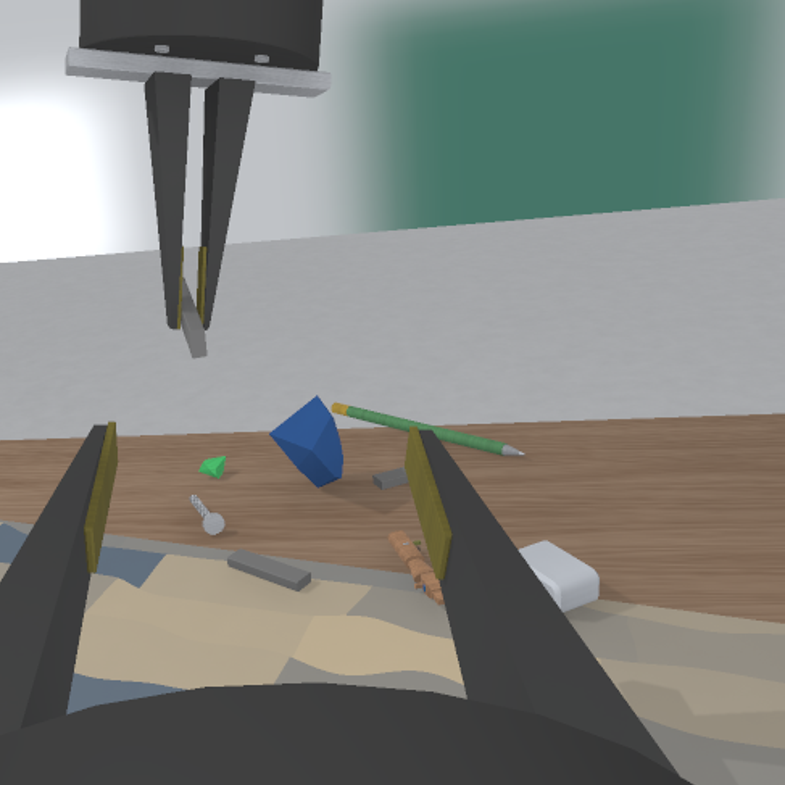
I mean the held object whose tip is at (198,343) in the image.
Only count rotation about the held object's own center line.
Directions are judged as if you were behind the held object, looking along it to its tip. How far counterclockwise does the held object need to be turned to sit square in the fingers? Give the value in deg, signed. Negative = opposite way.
12
